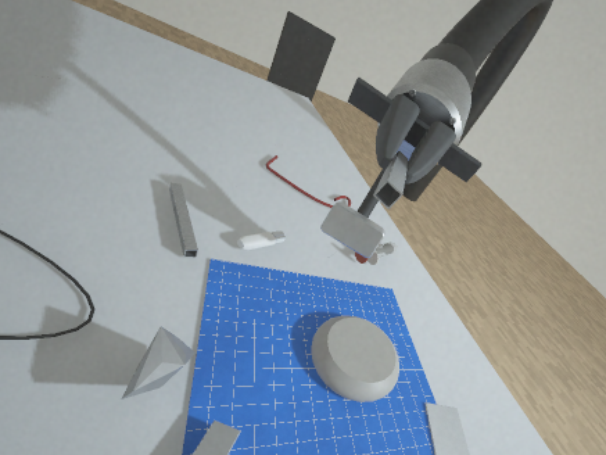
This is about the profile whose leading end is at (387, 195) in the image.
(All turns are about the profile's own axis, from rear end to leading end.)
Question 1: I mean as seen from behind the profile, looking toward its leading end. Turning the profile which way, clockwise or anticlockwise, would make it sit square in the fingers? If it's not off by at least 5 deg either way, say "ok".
clockwise
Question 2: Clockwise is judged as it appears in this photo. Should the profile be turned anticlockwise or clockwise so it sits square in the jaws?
anticlockwise
